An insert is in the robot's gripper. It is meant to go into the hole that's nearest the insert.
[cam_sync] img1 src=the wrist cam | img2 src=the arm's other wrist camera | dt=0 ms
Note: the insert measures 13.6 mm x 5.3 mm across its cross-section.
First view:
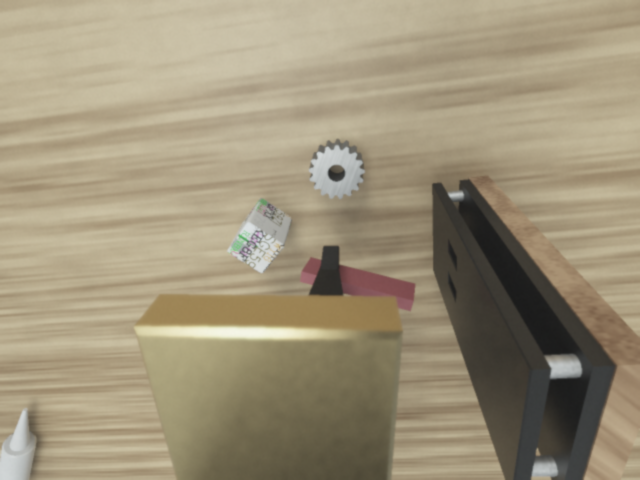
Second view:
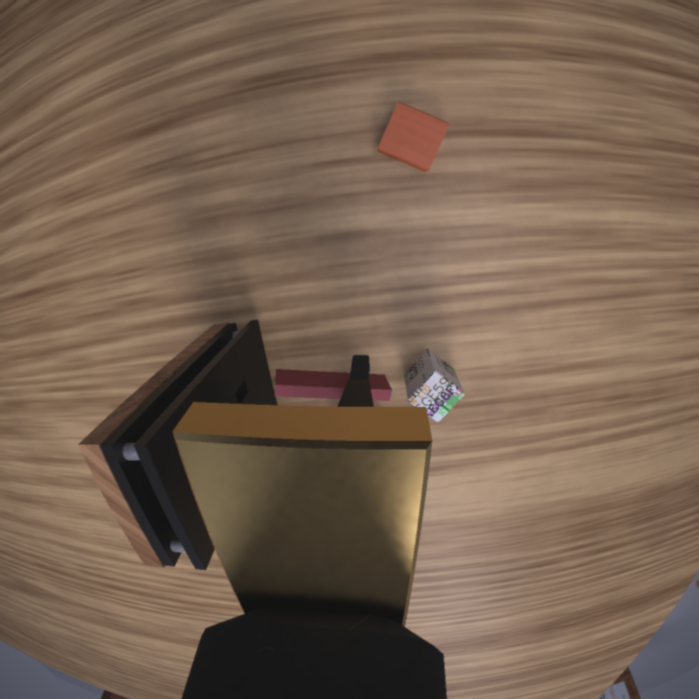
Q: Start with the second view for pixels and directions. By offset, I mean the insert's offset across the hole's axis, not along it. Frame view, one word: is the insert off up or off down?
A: up

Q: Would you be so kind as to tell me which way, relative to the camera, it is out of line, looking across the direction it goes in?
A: Toward the camera

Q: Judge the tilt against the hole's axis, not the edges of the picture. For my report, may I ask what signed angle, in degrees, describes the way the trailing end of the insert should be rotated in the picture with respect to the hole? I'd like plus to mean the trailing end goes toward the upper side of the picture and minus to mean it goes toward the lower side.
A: +8°

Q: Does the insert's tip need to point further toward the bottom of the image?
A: Yes

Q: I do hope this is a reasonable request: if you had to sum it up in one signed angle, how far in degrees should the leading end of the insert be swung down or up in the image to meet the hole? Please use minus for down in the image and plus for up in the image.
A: -8°

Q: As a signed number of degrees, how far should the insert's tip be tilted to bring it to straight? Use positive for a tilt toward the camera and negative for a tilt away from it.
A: -18°
